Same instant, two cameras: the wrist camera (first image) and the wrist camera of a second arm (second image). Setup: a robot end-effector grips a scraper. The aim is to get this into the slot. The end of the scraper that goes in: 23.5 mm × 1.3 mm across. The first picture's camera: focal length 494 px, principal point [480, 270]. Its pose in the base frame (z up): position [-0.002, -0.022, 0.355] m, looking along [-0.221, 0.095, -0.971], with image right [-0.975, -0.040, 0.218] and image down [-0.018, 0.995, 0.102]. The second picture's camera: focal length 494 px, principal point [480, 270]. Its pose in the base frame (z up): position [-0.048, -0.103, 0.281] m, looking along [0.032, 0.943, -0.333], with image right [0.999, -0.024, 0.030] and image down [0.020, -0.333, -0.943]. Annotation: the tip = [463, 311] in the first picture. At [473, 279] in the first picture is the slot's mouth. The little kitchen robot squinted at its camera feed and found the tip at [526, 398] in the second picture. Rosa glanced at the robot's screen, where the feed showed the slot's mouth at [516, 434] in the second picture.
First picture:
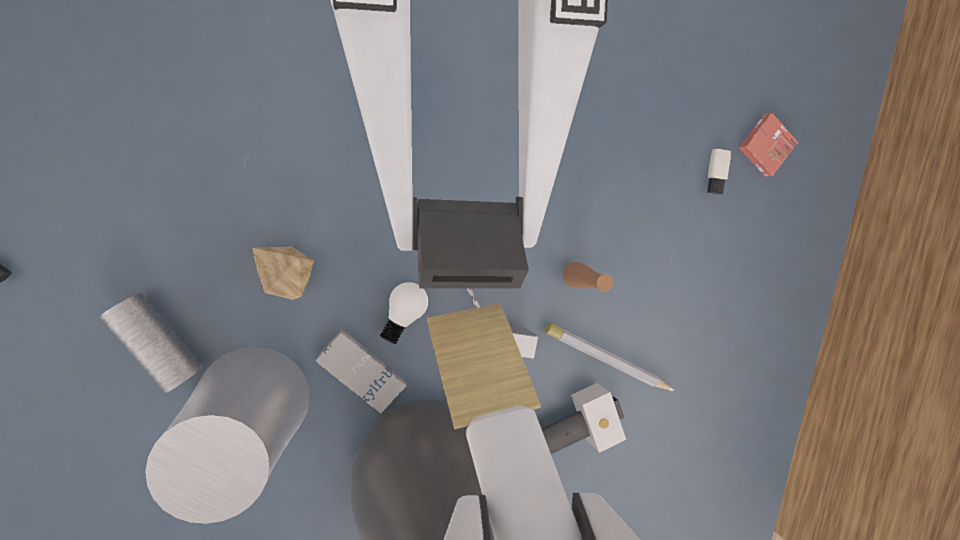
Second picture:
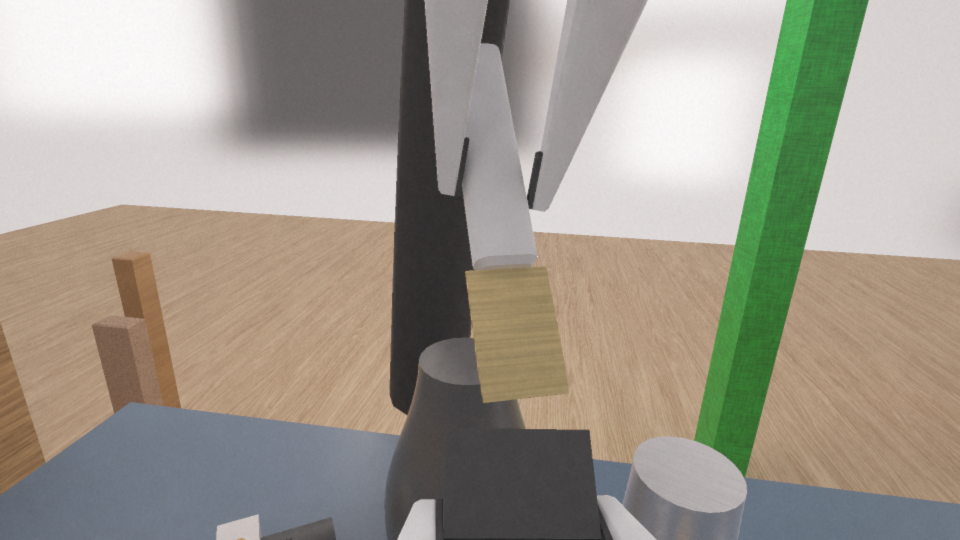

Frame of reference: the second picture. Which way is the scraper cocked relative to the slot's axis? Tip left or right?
Right
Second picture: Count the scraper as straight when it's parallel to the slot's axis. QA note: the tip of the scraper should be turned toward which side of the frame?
Left
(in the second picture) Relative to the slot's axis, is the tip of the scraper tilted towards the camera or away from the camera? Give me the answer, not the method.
Away
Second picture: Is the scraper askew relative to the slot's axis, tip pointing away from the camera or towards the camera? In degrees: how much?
Away, 10.5 deg
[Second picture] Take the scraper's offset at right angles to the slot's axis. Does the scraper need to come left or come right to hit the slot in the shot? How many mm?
Left, 3.0 mm
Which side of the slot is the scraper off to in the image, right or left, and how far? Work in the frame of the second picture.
Right, 3.0 mm
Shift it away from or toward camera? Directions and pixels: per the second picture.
Toward
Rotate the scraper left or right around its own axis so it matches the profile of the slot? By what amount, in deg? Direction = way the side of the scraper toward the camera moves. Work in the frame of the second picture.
Left, 6.8 deg
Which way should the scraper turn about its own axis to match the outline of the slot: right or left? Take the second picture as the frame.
Left
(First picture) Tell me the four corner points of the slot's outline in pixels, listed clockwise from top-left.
[433, 275], [514, 276], [511, 282], [431, 282]
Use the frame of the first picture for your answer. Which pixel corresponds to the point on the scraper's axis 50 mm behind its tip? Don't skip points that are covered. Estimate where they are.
[515, 470]
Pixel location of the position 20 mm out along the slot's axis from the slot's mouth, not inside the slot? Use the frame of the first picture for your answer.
[480, 336]
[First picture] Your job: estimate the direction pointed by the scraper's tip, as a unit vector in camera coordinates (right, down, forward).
[-0.27, -0.72, 0.64]
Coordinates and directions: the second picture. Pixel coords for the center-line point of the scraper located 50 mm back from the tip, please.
[499, 224]
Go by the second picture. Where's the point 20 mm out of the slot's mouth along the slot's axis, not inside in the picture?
[513, 355]
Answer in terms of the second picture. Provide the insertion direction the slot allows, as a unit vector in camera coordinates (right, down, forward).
[0.00, 0.86, -0.51]
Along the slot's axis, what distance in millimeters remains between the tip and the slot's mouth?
9.7 mm
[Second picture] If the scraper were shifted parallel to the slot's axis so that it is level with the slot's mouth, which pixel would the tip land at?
[528, 437]
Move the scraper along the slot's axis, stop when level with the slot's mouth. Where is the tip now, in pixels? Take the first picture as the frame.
[461, 284]
